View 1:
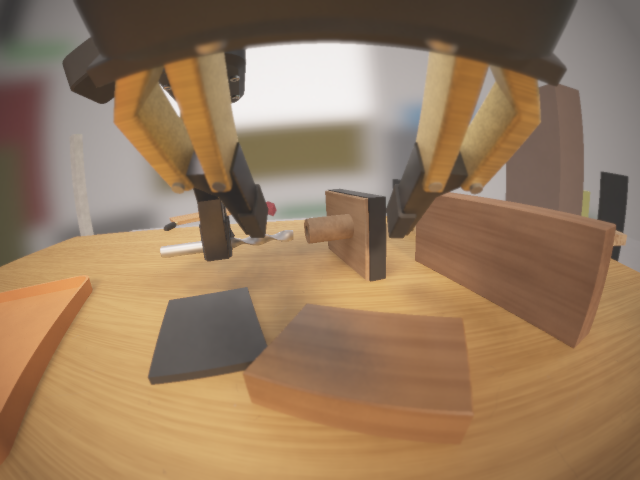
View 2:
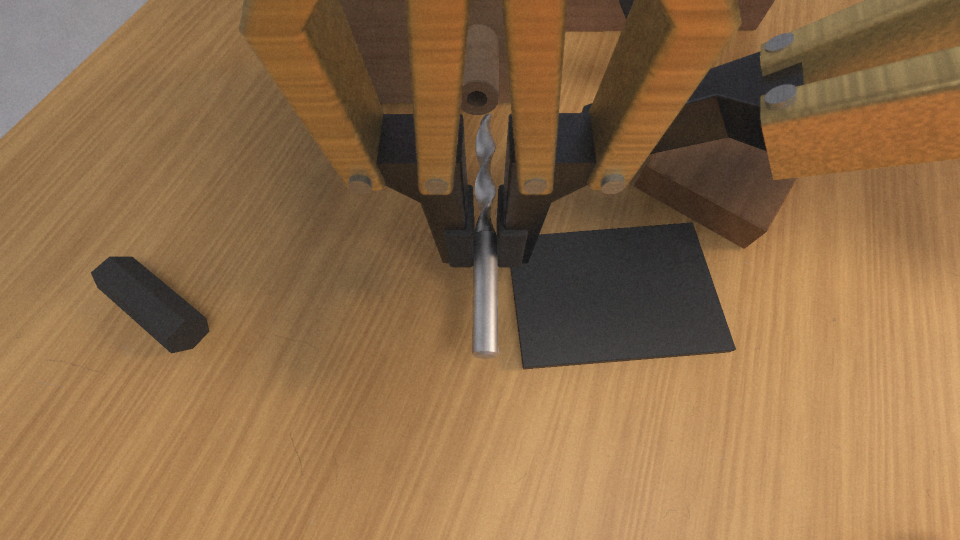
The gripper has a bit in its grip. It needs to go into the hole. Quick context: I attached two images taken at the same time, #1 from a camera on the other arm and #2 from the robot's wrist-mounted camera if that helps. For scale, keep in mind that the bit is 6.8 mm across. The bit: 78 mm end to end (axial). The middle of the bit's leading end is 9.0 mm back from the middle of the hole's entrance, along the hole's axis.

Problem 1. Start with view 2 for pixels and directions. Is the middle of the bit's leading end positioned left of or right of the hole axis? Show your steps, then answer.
Leading end at (485, 120), hole at (477, 99)
Gap along the axis ≈ 9.0 mm
Pushed straight in, it lands at (485, 100)
Its miss has a component of 8.8 px right
Scale that way ≈ 2.93 px/mm
Offset = 8.8 / 2.93 = 3.0 mm
Final answer: Right
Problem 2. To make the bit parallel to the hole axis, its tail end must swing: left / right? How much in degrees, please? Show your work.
Leading end at (485, 120)
50 mm back along its center line: (485, 256)
If it were straight, that would be at (485, 256)
The difference has a component of 0.0 px right
At about 3.54 px/mm, that's 0.0 / 3.54 = 0.0 mm
Its tail end leans asin(0.0 / 50) = 0° that way
Final answer: 0°
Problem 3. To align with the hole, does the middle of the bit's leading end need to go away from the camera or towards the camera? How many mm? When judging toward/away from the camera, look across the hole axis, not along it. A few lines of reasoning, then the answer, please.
View 2: leading end at (485, 120), hole at (477, 99)
View 1: leading end at (293, 234), hole at (306, 231)
Let g be the gap along the axis, d the offset away from view 2's camera, and s the offset to the right in view 2
s ≈ 3.0 mm
In view 2 it looks 6.5 mm out along the axis: 0.69 g + 0.73 d - 0.01 s = 6.5
In view 1 it looks 8.3 mm out along the axis: 0.98 g + 0.05 d - 0.2 s = 8.3
Solving: g = 9.1 mm, d = 0.4 mm
Final answer: Towards, 0.4 mm
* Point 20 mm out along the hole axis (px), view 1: (273, 235)
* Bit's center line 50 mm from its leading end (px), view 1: (207, 246)
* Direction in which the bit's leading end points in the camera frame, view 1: [0.96, -0.13, 0.25]
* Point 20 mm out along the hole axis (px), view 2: (476, 145)
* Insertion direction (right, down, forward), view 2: [0.01, -0.92, 0.40]
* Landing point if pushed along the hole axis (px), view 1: (308, 233)
